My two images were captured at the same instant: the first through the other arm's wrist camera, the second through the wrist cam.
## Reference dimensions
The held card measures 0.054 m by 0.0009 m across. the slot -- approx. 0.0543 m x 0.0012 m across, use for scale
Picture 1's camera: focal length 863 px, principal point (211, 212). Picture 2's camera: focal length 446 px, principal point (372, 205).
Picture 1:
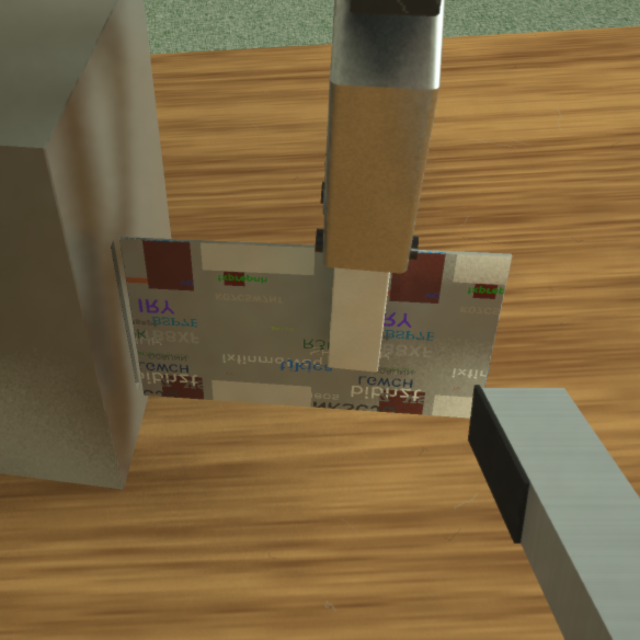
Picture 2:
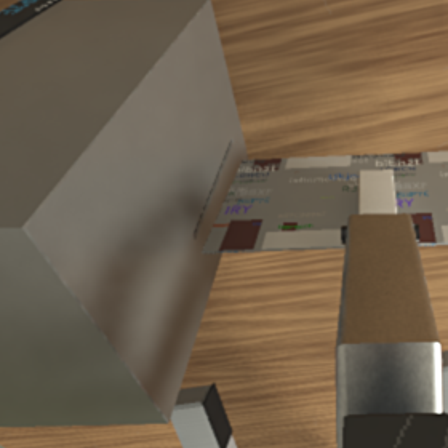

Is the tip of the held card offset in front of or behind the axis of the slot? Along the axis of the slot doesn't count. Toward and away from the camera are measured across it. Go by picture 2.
in front
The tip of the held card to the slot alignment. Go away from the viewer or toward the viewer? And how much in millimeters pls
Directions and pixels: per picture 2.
away, 1 mm
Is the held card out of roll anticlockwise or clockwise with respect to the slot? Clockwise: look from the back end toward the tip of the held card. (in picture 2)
clockwise
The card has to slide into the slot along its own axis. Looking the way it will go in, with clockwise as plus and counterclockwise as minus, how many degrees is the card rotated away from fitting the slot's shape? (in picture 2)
+4°
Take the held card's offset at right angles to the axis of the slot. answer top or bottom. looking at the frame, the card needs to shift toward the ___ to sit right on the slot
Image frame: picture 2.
top
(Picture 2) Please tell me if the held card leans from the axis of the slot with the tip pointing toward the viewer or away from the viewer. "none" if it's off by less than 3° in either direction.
none
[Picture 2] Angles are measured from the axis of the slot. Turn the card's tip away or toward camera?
toward
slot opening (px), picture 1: (126, 320)
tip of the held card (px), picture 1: (132, 322)
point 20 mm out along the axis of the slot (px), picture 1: (203, 328)
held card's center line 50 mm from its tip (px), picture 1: (337, 333)
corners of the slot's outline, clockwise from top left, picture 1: (113, 246), (138, 380), (136, 384), (112, 250)
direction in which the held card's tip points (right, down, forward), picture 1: [-0.99, -0.04, 0.14]
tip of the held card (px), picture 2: (224, 200)
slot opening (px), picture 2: (216, 182)
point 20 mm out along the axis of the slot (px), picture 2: (271, 181)
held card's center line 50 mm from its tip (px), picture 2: (364, 195)
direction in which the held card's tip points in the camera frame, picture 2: [-1.00, 0.04, 0.03]
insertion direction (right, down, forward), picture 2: [-1.00, 0.02, 0.00]
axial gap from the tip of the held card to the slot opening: 3 mm
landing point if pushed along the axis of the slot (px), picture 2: (215, 200)
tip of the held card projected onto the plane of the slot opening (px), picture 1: (119, 320)
